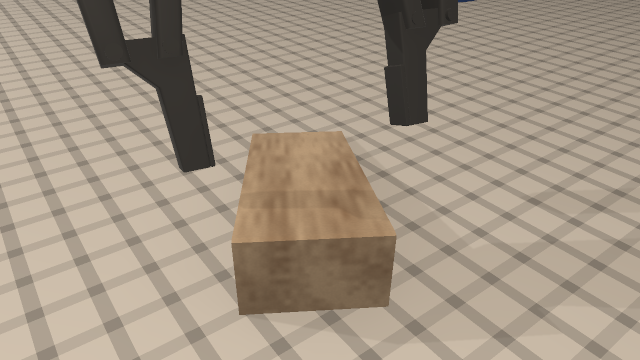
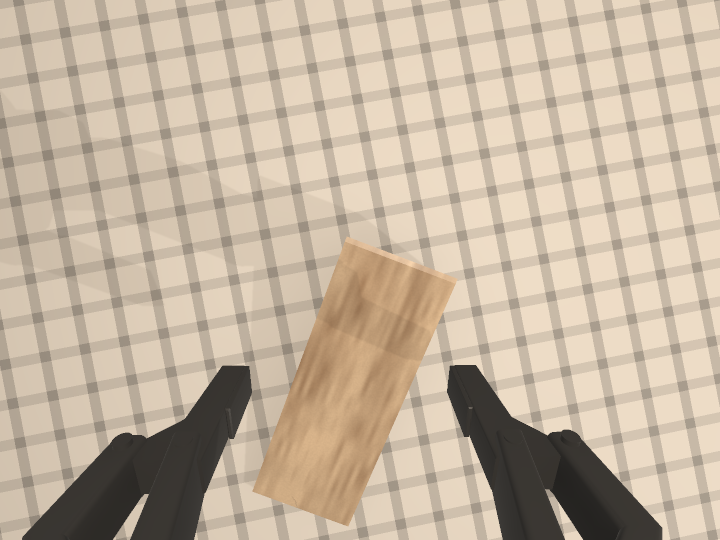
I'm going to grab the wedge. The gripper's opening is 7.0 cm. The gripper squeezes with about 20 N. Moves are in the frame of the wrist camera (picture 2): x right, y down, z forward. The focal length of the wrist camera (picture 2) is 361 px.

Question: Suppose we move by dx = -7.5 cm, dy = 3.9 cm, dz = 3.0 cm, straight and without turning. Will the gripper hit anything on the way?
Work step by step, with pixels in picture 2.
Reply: Path of the gripper's tip: (350, 378) to (181, 446)
Height above the table: 3.1 cm to -0.1 cm
After 4.6 cm, a finger hits the wedge at (364, 427).
Answer: Yes

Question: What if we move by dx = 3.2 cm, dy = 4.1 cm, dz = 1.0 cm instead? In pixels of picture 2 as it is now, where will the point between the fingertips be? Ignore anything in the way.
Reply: (433, 477)

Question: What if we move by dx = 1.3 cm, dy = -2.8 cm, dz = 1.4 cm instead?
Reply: (384, 295)

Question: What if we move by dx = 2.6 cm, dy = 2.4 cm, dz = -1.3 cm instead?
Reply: (429, 465)
